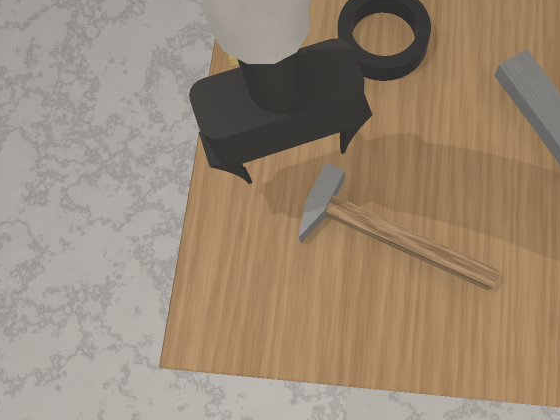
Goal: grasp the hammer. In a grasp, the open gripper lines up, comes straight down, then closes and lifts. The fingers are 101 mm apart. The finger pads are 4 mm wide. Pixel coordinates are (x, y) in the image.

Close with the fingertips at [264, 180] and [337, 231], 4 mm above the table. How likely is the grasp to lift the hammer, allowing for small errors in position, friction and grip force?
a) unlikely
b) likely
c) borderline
b
